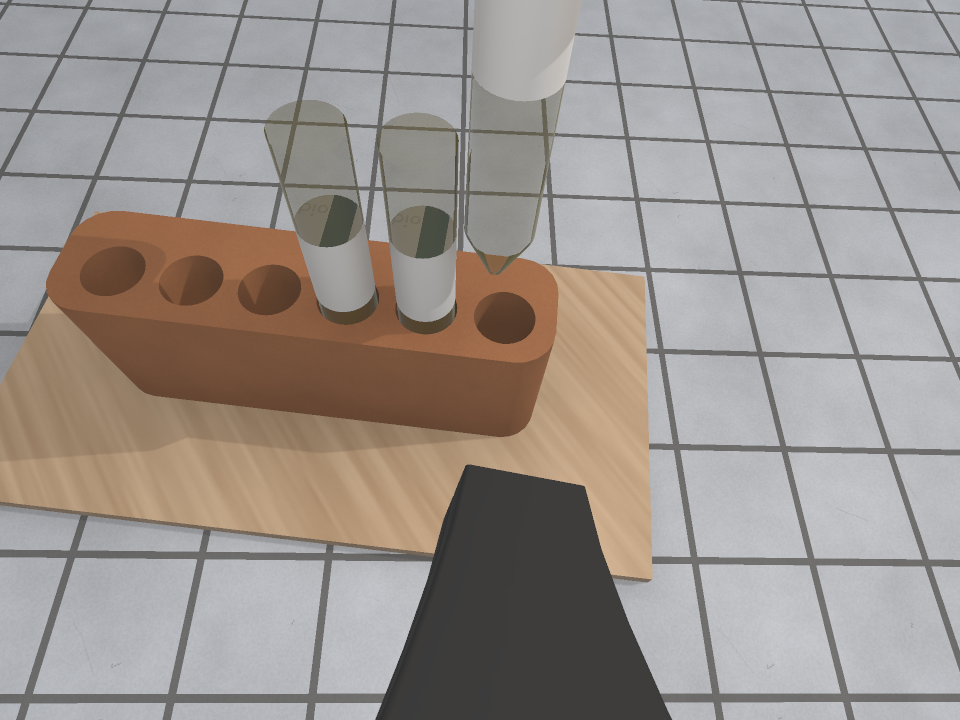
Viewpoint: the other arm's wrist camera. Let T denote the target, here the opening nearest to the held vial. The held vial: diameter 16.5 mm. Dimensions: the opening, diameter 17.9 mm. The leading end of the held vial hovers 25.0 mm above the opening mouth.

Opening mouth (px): (504, 317)
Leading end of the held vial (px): (495, 268)
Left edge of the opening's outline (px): (474, 313)
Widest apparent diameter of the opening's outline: 62 px
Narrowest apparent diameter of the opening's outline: 51 px
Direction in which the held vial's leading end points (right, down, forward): [-0.06, 0.49, 0.87]
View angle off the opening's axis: 33°
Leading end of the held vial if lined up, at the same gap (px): (513, 263)
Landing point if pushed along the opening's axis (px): (488, 322)
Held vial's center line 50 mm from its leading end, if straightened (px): (514, 97)
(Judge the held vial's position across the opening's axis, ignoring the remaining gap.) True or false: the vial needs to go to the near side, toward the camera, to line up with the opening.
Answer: False
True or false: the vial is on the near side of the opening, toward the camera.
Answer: True
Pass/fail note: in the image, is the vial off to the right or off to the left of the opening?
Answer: Off to the left
